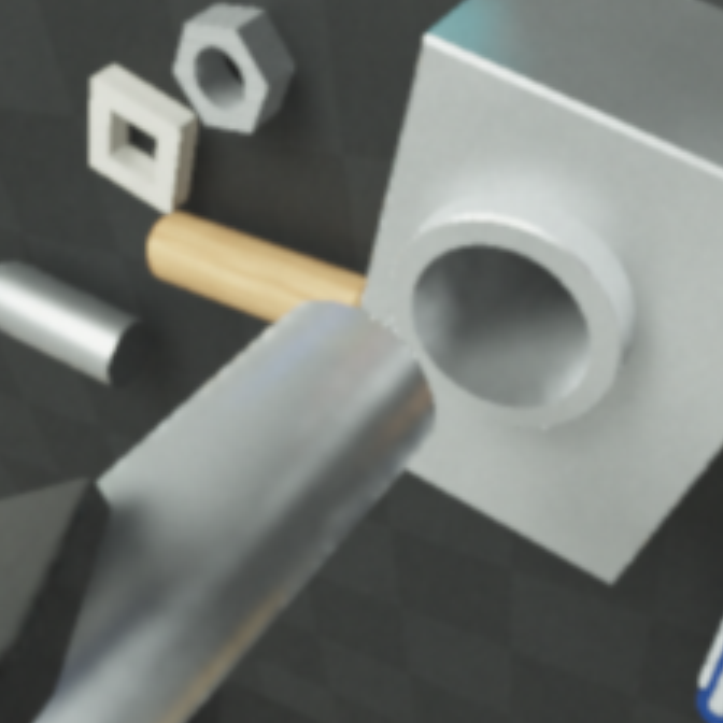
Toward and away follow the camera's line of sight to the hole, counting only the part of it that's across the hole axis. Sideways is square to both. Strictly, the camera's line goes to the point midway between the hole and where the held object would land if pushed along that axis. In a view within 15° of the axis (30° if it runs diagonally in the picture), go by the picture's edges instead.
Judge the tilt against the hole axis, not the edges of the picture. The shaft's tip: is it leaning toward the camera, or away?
toward
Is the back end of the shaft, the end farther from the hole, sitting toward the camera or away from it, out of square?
Away from it
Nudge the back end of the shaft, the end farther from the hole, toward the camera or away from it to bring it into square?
Toward the camera
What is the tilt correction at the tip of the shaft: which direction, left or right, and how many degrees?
Left, 3.7°
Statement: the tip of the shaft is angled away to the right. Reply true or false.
true
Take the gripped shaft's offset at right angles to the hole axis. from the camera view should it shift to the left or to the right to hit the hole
to the right
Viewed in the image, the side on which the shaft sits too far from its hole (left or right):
Left
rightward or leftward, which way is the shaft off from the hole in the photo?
leftward
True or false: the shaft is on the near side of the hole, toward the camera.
True
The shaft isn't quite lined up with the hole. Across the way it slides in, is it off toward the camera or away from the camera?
toward
